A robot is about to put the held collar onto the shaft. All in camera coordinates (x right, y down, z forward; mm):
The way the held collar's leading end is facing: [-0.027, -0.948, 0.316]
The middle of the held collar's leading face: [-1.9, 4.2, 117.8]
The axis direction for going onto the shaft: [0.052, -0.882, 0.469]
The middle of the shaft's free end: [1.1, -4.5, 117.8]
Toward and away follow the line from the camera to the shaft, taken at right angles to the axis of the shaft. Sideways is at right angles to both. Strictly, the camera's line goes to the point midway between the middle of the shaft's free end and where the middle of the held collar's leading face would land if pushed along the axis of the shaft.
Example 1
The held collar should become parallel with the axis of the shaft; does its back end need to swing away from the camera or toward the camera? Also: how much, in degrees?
Toward, 9 degrees
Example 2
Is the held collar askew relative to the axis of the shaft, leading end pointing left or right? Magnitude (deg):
Left, 5 degrees
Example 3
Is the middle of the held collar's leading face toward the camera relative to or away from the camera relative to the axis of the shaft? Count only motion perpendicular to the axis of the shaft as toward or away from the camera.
Away
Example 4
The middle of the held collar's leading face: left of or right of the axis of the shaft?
Left
